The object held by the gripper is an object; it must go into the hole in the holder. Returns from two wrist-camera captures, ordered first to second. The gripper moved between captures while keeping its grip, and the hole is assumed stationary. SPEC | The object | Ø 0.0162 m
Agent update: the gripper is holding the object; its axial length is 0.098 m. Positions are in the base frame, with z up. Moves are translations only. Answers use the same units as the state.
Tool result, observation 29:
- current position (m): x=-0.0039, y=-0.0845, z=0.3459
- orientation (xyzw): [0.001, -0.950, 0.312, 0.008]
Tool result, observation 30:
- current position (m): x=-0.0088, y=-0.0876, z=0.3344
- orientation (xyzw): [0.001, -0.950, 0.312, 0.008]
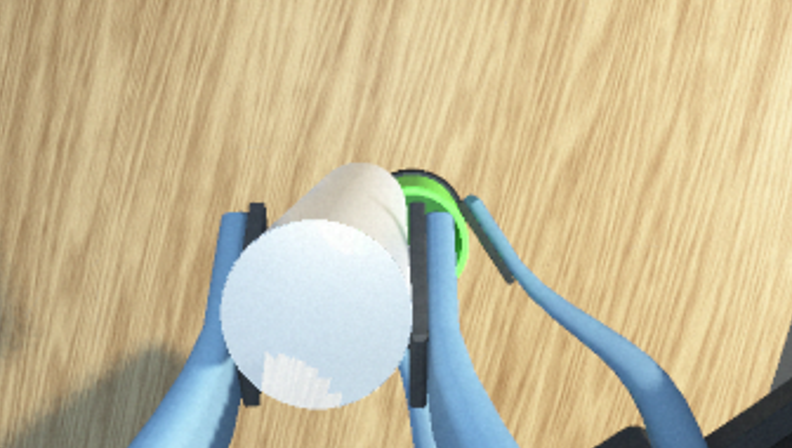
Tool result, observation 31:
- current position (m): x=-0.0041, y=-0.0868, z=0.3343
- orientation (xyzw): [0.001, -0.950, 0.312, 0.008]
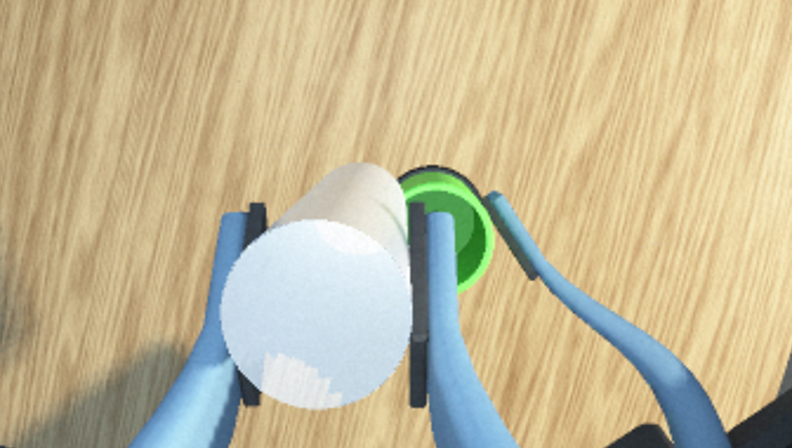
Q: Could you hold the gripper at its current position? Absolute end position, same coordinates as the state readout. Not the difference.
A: x=-0.0041, y=-0.0868, z=0.3343
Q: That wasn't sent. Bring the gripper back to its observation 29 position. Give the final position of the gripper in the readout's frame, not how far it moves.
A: x=-0.0039, y=-0.0845, z=0.3459
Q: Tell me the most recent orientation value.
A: [0.001, -0.950, 0.312, 0.008]
